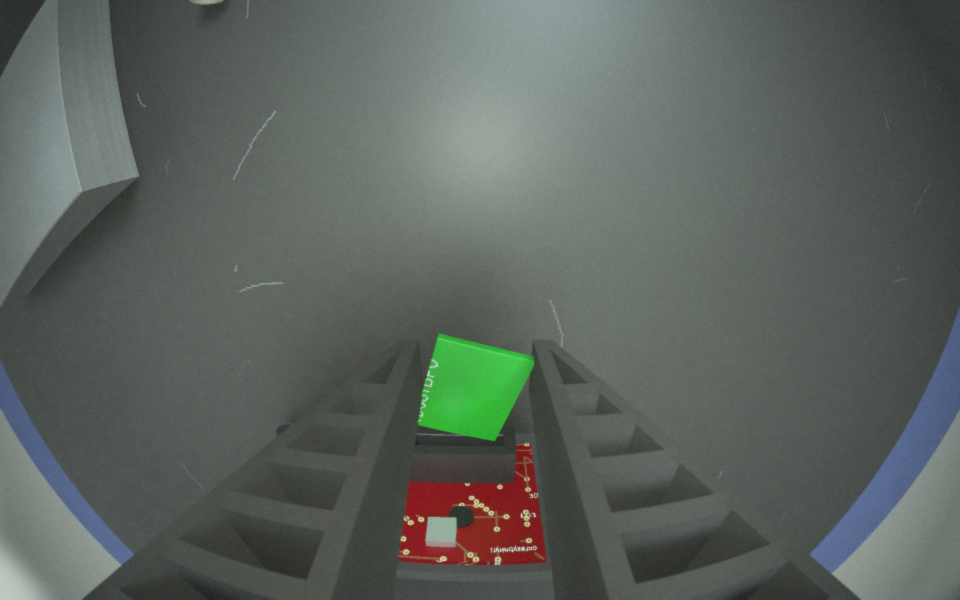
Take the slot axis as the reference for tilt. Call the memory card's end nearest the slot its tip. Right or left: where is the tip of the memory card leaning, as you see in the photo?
left
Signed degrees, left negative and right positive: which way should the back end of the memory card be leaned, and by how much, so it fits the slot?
-16°
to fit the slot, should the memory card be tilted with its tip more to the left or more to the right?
right
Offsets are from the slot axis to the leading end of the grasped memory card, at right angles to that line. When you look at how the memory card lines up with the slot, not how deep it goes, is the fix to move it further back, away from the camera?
Yes
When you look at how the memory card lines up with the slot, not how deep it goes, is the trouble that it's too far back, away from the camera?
No
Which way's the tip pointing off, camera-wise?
Away from the camera.
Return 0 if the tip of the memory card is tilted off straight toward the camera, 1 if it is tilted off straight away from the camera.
1
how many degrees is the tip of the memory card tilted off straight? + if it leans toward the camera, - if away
-8°
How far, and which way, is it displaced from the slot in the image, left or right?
1 mm left
